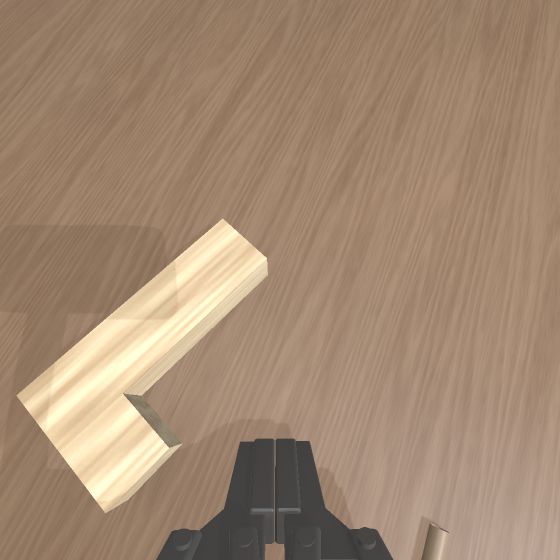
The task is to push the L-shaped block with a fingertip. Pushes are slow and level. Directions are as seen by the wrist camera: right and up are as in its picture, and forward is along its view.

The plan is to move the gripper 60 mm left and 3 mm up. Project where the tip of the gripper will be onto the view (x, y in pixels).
(102, 444)

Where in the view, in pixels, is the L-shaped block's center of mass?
(152, 349)

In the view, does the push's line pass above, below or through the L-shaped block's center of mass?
Below it

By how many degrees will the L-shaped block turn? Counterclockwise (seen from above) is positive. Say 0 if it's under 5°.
-36
